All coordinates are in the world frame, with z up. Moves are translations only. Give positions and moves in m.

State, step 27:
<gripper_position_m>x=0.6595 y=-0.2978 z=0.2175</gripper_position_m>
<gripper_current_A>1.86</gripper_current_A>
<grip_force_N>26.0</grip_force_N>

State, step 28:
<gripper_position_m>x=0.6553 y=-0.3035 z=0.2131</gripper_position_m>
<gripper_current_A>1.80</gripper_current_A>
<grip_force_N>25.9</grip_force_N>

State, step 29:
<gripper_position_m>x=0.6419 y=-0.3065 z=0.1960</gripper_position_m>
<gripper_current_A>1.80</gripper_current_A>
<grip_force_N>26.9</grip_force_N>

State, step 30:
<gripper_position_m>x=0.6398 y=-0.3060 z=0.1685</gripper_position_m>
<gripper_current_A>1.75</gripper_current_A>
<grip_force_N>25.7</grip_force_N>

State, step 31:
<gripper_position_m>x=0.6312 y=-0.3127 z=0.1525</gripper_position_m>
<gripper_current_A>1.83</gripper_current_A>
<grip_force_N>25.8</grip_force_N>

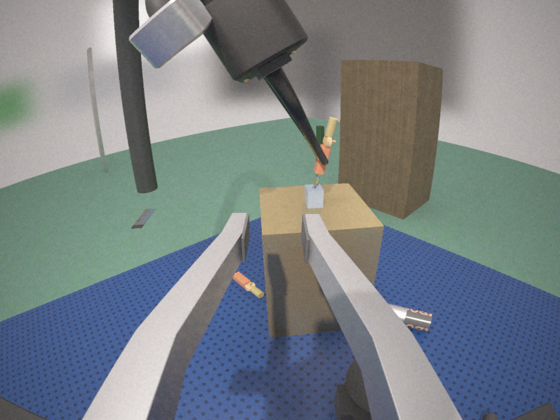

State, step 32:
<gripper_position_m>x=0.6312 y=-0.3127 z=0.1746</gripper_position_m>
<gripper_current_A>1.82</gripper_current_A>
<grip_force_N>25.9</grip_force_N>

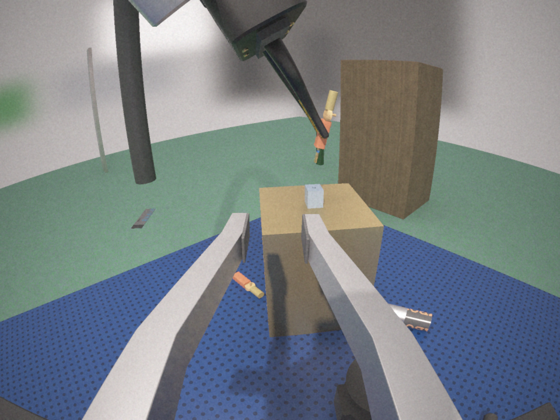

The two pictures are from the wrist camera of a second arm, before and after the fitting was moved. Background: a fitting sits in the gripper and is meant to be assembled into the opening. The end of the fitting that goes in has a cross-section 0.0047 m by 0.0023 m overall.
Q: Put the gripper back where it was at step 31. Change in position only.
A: x=0.0000 y=0.0000 z=-0.0221
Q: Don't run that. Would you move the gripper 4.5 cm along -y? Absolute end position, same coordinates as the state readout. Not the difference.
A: x=0.6312 y=-0.3577 z=0.1746
